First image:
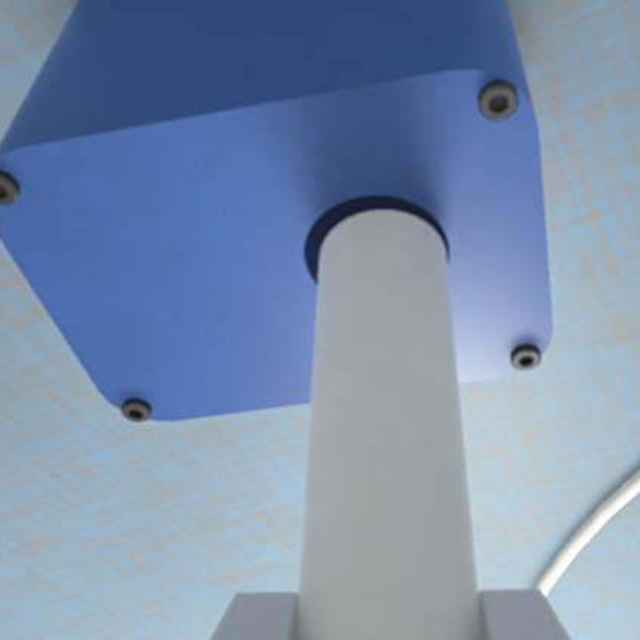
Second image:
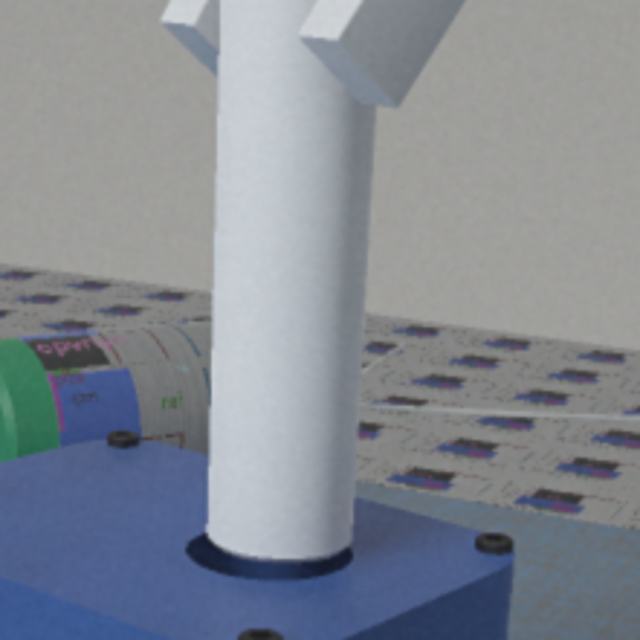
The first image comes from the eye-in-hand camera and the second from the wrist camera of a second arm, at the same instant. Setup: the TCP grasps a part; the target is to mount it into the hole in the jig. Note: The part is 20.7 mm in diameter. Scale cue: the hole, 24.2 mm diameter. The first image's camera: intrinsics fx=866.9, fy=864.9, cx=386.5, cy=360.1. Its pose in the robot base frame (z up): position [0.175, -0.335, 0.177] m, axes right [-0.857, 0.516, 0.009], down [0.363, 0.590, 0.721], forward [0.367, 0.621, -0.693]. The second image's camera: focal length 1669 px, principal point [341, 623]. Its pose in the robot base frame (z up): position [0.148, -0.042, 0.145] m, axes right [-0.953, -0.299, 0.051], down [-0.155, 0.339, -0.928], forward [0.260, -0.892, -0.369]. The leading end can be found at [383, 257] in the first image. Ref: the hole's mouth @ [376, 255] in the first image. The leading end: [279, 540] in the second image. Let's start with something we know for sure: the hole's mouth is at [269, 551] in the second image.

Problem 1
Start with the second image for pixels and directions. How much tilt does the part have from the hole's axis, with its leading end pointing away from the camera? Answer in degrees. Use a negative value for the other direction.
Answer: 0
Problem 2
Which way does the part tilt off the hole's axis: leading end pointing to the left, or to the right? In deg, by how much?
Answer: 0°
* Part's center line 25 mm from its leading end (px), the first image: [384, 368]
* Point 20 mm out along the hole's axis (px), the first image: [376, 340]
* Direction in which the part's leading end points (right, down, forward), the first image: [-0.01, -0.72, 0.69]
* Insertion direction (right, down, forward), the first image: [-0.01, -0.72, 0.69]
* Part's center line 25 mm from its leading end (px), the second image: [286, 369]
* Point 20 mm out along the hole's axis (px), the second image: [274, 416]
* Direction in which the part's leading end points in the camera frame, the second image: [-0.05, 0.93, 0.37]
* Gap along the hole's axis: 2 mm
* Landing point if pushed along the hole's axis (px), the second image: [279, 552]
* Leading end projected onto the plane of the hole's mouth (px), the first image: [383, 251]
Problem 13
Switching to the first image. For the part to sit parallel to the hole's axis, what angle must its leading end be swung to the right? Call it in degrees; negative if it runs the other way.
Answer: 0
